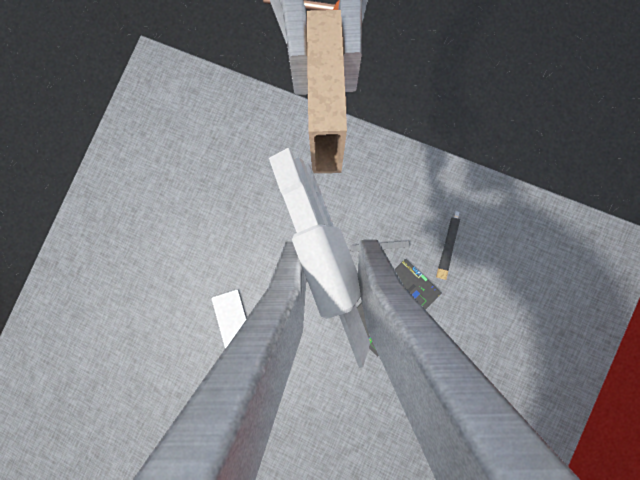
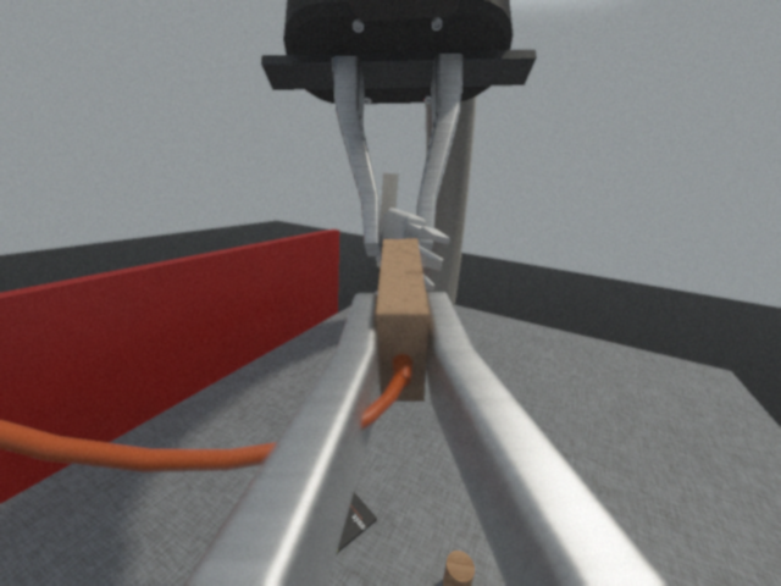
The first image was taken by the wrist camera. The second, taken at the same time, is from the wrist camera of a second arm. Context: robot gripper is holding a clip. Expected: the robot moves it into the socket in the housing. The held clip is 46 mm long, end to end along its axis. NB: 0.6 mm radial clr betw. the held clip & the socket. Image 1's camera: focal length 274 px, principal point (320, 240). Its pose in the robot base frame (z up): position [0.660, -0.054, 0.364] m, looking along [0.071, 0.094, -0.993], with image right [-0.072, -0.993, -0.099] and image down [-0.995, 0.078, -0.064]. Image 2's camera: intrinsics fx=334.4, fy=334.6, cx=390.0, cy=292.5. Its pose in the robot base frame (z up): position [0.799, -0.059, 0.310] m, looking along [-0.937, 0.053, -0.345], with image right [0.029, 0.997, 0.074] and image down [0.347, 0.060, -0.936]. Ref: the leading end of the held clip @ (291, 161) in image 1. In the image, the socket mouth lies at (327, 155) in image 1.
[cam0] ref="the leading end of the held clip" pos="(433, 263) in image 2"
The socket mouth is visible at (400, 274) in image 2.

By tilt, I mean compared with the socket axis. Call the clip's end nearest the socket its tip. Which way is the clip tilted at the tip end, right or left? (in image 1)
Left
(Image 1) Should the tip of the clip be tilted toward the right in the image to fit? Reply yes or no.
yes
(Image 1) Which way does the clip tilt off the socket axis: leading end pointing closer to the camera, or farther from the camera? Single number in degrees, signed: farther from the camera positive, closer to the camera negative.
-7.0
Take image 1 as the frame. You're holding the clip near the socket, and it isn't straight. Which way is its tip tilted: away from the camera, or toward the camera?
toward
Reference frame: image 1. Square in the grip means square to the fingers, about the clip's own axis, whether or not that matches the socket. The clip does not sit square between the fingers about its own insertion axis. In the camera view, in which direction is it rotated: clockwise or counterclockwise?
Counterclockwise
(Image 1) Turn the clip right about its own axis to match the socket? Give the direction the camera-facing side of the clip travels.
Yes
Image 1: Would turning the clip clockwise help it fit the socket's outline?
Yes.
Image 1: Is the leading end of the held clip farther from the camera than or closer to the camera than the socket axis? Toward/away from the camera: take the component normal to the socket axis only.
Closer
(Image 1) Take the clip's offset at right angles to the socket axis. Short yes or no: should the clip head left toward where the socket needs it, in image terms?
No
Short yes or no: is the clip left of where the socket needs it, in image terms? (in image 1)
Yes
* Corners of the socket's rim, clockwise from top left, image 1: (313, 134), (341, 133), (337, 171), (316, 171)
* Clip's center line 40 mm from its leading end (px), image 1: (338, 284)
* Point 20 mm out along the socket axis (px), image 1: (329, 214)
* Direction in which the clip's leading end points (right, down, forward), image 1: [-0.36, -0.93, 0.09]
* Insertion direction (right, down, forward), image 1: [-0.02, -0.97, 0.23]
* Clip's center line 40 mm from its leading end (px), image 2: (394, 239)
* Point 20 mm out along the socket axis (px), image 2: (400, 251)
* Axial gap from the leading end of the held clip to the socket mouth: 3 mm
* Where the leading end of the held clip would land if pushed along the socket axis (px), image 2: (434, 267)
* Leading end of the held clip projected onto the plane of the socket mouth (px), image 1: (291, 152)
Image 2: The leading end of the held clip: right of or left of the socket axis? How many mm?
Right, 11 mm
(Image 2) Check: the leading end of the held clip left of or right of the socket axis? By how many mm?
Right, 11 mm
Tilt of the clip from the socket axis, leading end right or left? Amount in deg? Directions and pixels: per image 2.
Right, 20.4 degrees
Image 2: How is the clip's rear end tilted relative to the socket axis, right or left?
Left
